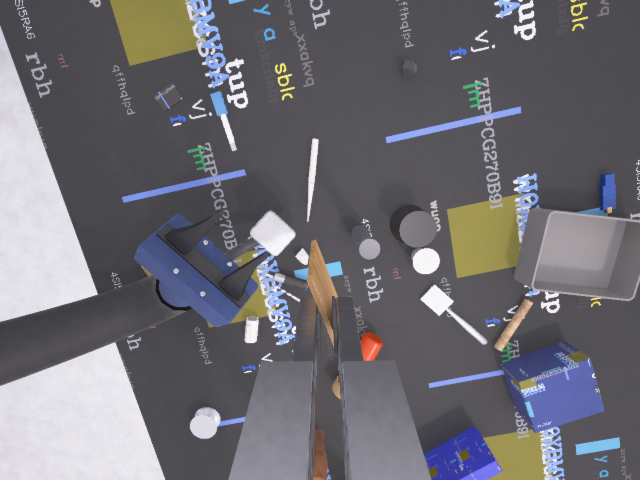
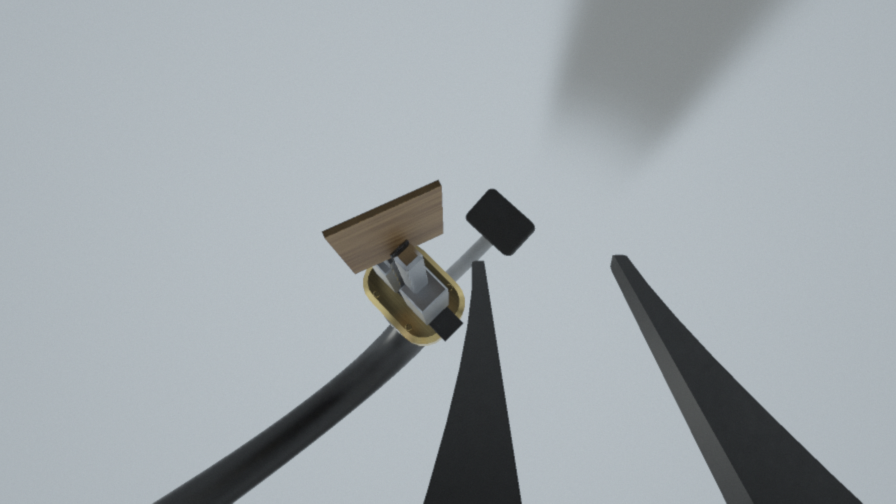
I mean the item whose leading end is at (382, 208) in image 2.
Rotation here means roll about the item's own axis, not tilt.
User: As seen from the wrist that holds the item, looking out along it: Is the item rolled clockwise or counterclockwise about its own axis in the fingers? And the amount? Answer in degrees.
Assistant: counterclockwise, 18.7 degrees
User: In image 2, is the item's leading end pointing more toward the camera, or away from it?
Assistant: toward
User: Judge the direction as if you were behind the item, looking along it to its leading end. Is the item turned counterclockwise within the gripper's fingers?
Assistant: yes
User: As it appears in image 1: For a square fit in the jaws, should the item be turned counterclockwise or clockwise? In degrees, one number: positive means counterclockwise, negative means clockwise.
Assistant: -18.7
